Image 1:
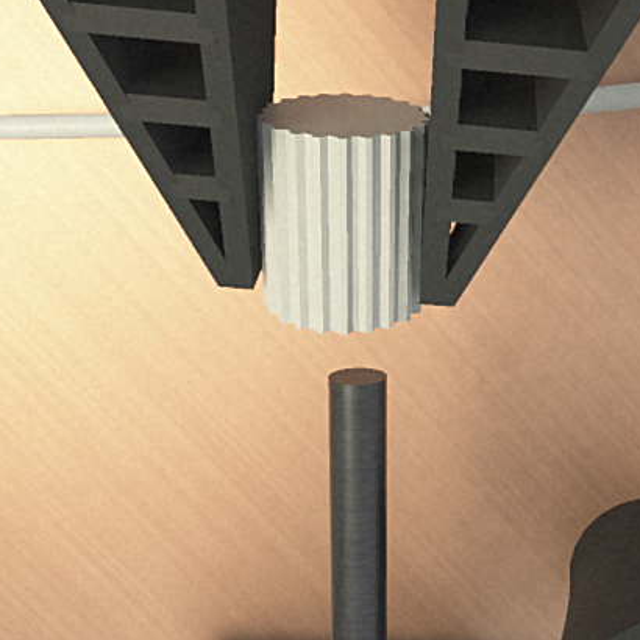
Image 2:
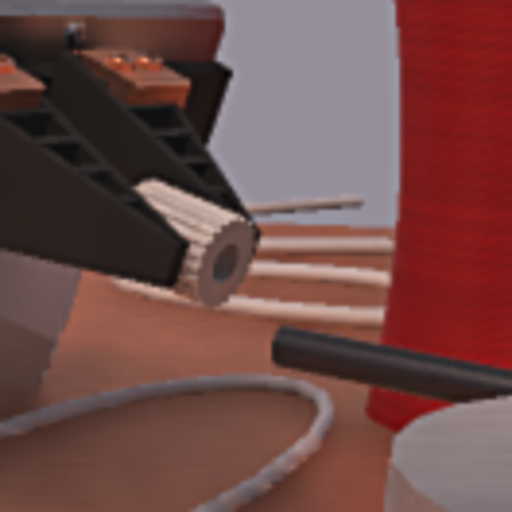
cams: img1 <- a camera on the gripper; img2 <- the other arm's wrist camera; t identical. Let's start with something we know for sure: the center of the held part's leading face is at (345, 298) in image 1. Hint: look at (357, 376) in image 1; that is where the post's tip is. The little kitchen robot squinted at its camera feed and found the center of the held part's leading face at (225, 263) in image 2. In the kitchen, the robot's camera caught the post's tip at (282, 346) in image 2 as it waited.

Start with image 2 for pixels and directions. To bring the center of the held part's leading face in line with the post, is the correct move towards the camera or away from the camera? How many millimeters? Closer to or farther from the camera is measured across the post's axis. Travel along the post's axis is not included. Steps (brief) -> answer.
Image 2: leading end at (225, 263), post at (282, 346)
Image 1: leading end at (345, 298), post at (357, 376)
Let g be the gap along the axis, d the offset away from image 2's camera, and s the offset downward in image 2
s ≈ -12.0 mm
In image 2 it looks 12.2 mm out along the axis: 0.87 g - 0.5 d - 0.01 s = 12.2
In image 1 it looks -1.2 mm across the axis (right is positive): 0.99 d - 0.11 s = -1.2
Solving: g = 12.4 mm, d = -2.5 mm
So: Away, 2.5 mm
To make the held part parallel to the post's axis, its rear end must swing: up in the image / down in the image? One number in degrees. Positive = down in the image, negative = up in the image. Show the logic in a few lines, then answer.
Leading end at (225, 263)
10 mm back along its center line: (181, 243)
If it were straight, that would be at (178, 255)
The difference has a component of 12.0 px up in the image
At about 5.7 px/mm, that's 12.0 / 5.7 = 2.1 mm
Its rear end leans asin(2.1 / 10) = 12° that way, so its leading end points down in the image
So: 12
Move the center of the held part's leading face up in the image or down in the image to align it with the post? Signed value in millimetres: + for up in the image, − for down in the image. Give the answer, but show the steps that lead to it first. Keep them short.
Leading end at (225, 263), post at (282, 346)
Gap along the axis ≈ 12.4 mm
Pushed straight on, it lands at (287, 274)
Its miss has a component of 71.9 px up in the image
Scale that way ≈ 5.97 px/mm
Offset = 71.9 / 5.97 = 12.0 mm
So: -12.0
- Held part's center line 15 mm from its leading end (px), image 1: (344, 162)
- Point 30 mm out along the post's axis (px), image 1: (356, 123)
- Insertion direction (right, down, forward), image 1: [-0.02, 0.98, 0.19]
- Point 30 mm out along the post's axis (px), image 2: (139, 317)
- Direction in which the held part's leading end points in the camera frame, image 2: [0.76, 0.30, -0.57]
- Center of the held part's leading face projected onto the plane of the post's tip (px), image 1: (346, 410)
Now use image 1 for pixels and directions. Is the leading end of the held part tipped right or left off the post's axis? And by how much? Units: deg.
0°
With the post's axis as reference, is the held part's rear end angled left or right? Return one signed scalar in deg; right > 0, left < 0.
0
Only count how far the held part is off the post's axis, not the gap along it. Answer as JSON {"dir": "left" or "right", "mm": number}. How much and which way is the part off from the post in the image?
{"dir": "left", "mm": 1.3}
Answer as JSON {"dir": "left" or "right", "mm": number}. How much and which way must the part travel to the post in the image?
{"dir": "right", "mm": 1.3}
